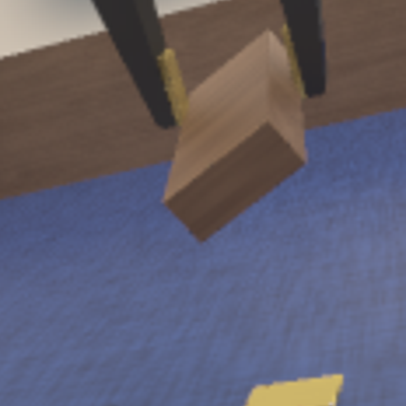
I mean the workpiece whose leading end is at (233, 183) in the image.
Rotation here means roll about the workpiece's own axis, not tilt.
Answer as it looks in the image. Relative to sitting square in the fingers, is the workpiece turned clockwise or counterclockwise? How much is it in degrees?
Counterclockwise, 25°
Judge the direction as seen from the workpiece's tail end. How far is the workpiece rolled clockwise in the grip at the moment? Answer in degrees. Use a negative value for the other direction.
25
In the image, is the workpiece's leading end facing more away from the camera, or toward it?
Toward
